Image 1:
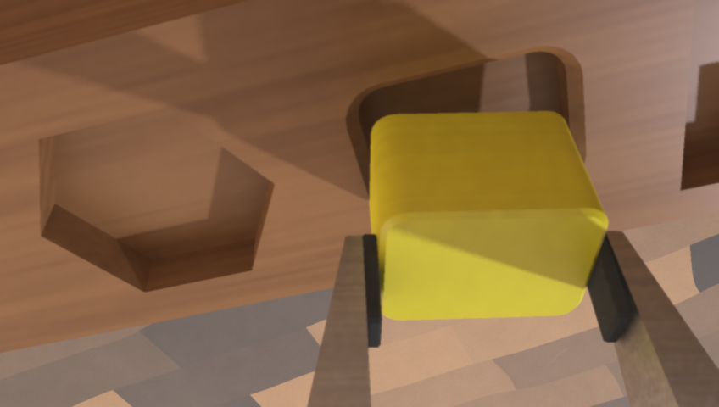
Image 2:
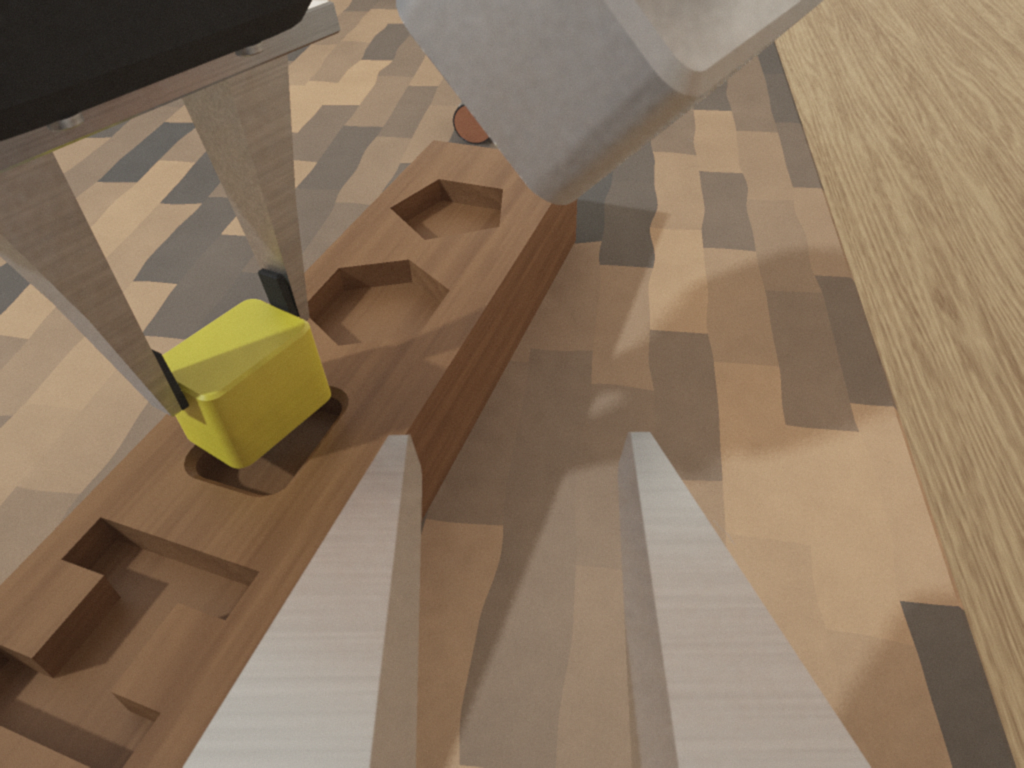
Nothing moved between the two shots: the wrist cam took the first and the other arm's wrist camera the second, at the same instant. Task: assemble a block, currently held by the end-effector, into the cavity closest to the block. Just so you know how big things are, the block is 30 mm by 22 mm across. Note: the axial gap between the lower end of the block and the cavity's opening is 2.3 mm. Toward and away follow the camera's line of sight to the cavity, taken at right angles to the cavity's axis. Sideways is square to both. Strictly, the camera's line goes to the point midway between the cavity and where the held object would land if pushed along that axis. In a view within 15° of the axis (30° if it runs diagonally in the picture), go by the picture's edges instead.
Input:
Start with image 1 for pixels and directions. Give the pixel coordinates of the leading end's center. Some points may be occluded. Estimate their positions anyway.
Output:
(462, 165)
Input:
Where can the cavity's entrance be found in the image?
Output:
(469, 141)
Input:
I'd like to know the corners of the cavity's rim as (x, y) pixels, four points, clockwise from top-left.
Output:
(351, 101), (568, 51), (575, 176), (386, 216)
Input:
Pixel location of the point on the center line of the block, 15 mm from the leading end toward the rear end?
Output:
(478, 231)
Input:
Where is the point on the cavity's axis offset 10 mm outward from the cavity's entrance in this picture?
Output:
(479, 180)
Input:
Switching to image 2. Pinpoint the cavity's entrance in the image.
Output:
(269, 430)
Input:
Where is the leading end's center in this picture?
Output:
(261, 415)
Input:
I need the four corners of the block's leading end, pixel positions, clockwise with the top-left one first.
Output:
(186, 436), (277, 367), (333, 396), (242, 471)
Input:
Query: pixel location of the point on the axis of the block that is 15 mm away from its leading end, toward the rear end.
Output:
(242, 369)
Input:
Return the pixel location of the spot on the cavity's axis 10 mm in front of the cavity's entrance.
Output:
(258, 401)
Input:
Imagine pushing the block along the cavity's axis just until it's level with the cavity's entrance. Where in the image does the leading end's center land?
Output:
(264, 422)
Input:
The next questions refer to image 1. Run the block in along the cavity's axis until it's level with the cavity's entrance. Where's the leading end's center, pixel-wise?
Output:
(460, 156)
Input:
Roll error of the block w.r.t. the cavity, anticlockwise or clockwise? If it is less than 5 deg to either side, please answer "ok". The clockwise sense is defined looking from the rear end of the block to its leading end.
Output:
Clockwise
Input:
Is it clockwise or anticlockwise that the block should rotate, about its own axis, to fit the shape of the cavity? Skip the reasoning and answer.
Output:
Anticlockwise
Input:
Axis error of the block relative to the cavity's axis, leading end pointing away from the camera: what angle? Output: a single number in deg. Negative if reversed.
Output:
-1.6
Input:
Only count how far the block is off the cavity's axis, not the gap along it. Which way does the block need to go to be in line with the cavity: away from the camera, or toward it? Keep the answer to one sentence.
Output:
It needs to go toward the camera.
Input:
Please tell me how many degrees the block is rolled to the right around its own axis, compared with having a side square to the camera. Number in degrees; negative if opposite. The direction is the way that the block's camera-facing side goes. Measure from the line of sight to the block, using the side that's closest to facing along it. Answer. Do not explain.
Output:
16.2
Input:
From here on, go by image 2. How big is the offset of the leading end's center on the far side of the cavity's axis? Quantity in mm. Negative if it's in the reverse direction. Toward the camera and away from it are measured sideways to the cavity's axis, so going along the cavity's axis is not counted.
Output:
3
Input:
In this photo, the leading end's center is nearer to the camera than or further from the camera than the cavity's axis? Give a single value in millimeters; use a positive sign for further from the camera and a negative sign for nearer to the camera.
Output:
3
